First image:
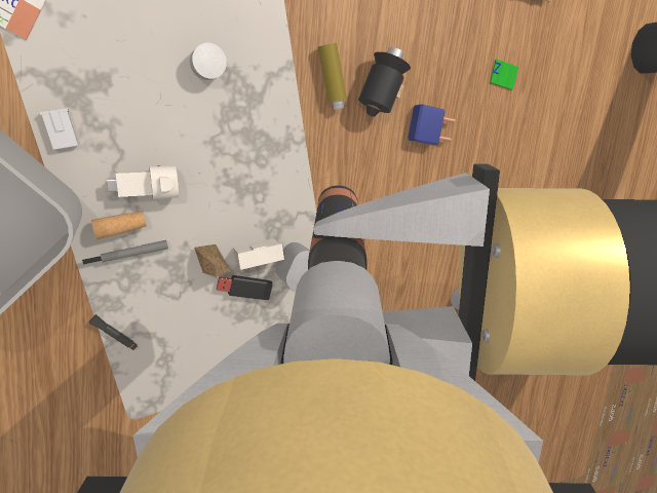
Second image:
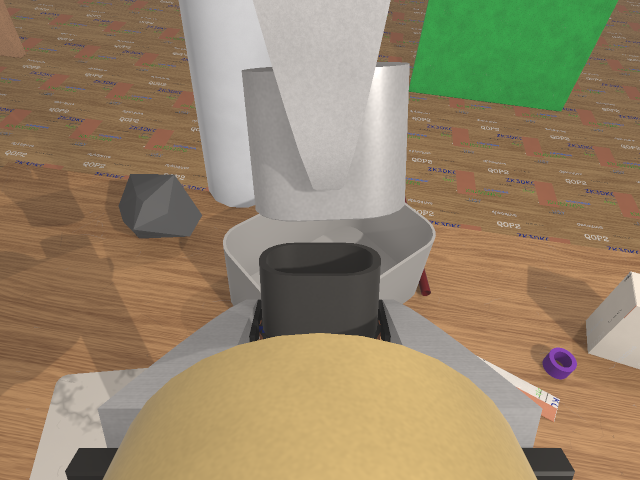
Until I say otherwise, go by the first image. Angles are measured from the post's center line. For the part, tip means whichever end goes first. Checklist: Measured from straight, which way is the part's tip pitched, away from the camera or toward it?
The tip is pitched 2° toward the camera.
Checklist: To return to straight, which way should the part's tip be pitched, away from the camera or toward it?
The tip should be pitched 2° away from the camera.
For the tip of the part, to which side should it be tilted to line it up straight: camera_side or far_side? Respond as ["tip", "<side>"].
["tip", "far_side"]
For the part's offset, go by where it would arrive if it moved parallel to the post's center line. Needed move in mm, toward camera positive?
-2.6 mm
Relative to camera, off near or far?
Near
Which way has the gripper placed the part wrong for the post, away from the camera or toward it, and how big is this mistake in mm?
Toward the camera, 2.6 mm.
